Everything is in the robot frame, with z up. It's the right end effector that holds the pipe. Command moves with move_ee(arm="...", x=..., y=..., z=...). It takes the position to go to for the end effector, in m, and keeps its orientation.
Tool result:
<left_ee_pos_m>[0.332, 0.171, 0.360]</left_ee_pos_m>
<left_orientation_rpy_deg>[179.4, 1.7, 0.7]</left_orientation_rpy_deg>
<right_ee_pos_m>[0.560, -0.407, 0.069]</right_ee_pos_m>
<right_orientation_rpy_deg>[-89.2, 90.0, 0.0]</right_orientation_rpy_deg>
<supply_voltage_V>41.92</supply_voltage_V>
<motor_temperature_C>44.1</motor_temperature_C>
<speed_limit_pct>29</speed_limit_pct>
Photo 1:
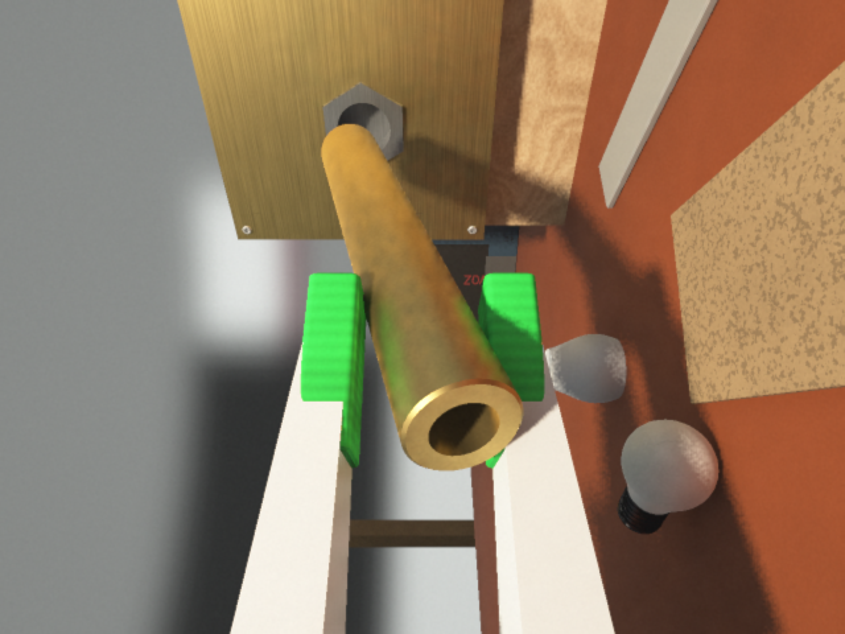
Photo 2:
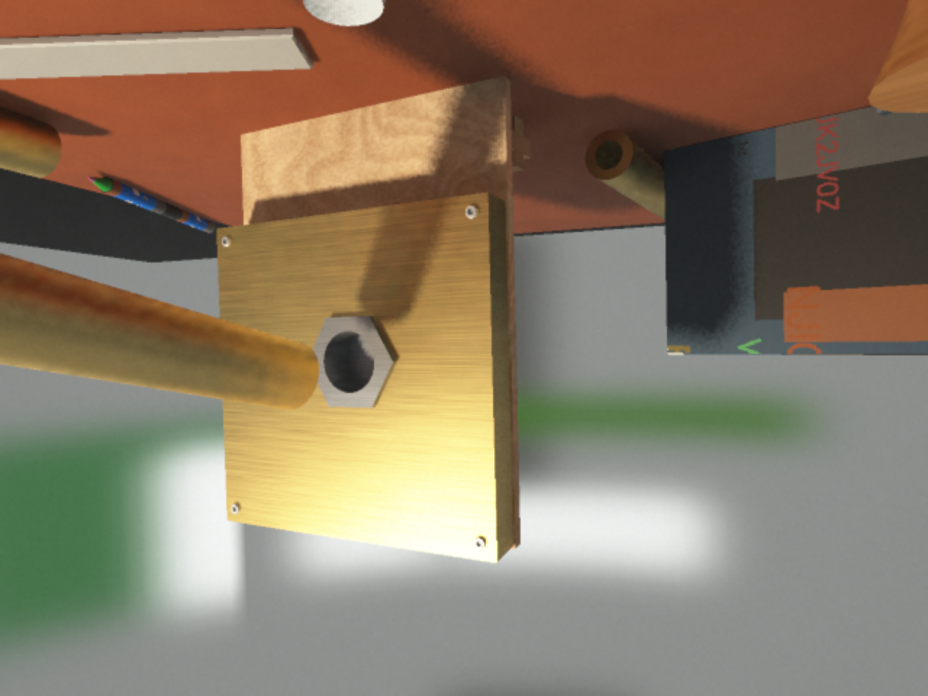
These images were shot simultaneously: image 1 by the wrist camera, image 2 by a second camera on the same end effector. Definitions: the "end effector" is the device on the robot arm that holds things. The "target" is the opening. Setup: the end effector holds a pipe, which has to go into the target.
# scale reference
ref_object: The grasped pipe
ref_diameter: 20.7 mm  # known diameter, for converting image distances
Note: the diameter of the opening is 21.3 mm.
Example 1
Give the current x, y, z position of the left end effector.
[0.332, 0.171, 0.360]
